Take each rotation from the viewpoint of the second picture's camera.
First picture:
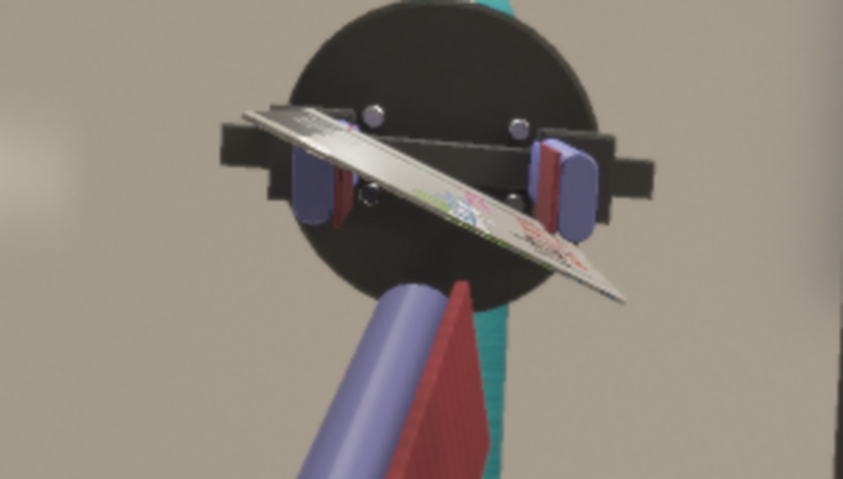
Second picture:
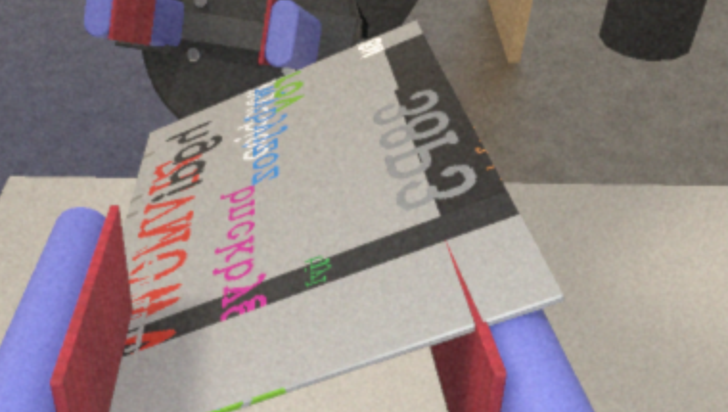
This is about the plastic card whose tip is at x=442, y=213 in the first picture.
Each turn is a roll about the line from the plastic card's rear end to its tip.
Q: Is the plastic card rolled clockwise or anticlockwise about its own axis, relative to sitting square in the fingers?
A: Anticlockwise
